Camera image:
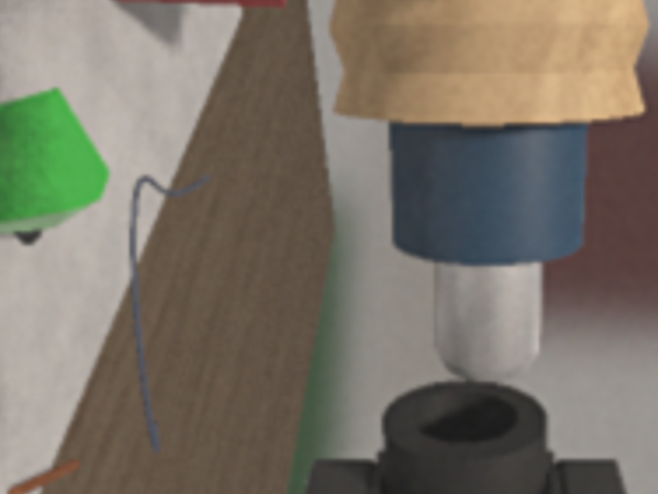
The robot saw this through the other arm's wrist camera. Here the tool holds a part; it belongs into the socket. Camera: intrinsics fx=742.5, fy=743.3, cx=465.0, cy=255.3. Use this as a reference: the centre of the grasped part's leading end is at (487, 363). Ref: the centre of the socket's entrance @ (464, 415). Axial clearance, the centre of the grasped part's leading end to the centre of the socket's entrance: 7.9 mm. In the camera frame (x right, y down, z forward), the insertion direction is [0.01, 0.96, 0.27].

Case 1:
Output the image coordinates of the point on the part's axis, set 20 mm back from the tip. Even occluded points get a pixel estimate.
(487, 225)
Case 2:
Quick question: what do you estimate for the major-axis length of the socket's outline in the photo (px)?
107
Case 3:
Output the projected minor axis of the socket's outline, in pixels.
51
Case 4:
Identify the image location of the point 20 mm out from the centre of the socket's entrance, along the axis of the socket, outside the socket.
(463, 282)
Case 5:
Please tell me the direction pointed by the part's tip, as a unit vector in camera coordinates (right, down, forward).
[0.01, 0.96, 0.27]
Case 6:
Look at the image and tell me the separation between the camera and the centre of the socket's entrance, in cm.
10.9 cm
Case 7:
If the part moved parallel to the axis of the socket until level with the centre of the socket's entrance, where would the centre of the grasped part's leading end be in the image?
(486, 414)
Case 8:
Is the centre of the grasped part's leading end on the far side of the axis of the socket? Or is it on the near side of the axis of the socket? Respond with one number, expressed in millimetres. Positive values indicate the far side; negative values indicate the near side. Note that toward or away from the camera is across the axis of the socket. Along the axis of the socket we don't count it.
0.5
